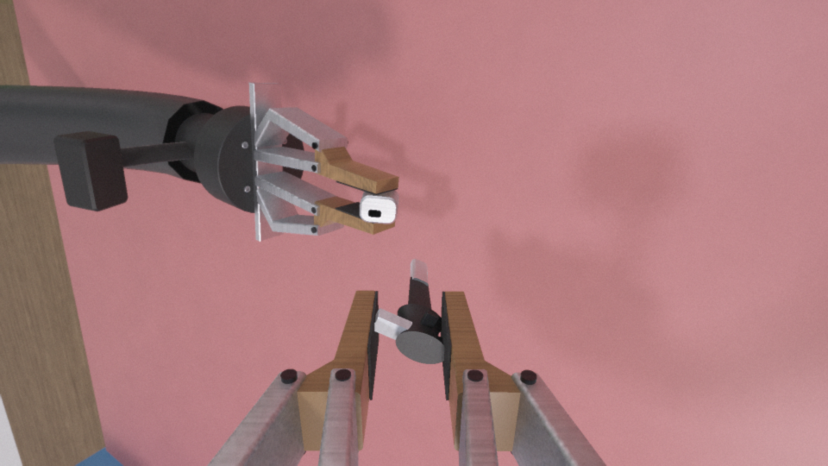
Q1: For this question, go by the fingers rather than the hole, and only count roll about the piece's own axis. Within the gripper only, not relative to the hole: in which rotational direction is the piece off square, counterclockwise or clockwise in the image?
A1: Clockwise
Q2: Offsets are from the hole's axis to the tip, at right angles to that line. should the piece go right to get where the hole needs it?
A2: no
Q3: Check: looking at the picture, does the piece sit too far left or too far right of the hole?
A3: Too far right
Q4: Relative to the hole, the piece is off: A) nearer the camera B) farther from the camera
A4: B
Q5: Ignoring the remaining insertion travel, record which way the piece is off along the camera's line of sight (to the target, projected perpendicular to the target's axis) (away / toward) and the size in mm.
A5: Away, 1 mm
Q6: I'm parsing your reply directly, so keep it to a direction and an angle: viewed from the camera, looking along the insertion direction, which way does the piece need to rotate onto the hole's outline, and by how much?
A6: counterclockwise 22°
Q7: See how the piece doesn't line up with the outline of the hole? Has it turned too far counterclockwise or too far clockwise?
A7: clockwise
